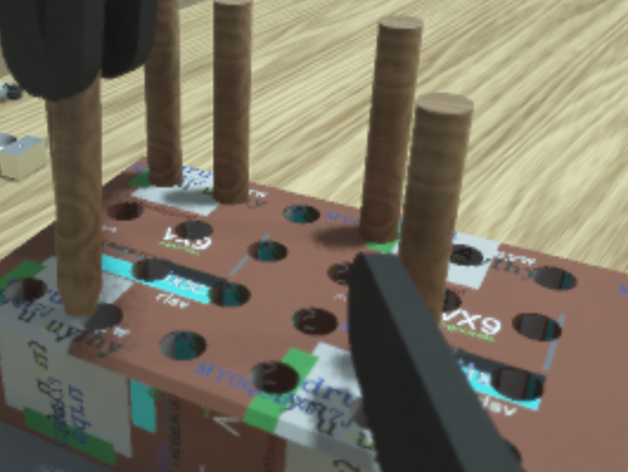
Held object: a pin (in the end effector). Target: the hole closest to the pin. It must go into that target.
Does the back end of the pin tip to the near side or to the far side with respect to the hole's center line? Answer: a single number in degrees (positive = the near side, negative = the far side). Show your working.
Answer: If it were straight, the pin would be seen about 54° from end-on
It's seen about 66° from end-on
Its back end leans 66 - 54 = 12° to the far side, so its tip points to the near side
Final answer: -12

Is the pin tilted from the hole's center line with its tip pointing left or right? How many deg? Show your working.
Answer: Tip at [80, 310]
30 mm back along its center line: [77, 156]
If it were straight, that would be at [67, 168]
The difference has a component of 11.2 px right
At about 5.73 px/mm, that's 11.2 / 5.73 = 2.0 mm
Its back end leans asin(2.0 / 30) = 4° that way, so its tip points left
Final answer: Left, 4°

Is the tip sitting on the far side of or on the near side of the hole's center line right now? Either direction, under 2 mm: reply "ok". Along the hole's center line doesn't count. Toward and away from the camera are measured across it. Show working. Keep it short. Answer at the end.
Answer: Tip at [80, 310], hole at [100, 316]
Gap along the axis ≈ 1.8 mm
Pushed straight in, it lands at [80, 318]
Its miss has a component of 0.3 px to the near side
Scale that way ≈ 3.14 px/mm
Offset = 0.3 / 3.14 = 0.1 mm
Final answer: ok
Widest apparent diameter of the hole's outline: 46 px
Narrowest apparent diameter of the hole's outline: 27 px
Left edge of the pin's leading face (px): [65, 311]
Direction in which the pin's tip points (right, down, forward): [-0.02, 0.96, 0.29]
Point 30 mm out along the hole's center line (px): [89, 176]
